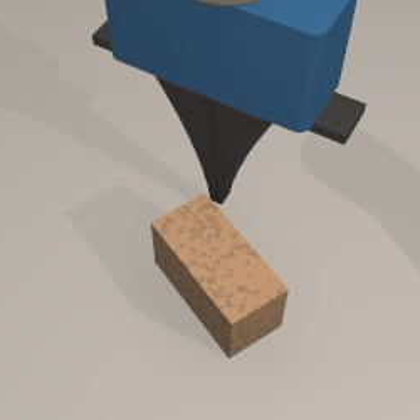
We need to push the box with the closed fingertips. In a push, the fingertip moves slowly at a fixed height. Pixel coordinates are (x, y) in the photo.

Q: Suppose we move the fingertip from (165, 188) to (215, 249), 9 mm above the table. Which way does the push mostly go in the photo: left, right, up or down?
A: down

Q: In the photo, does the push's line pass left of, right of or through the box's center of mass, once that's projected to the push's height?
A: Right of it

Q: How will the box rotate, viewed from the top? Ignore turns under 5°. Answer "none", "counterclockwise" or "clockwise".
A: clockwise
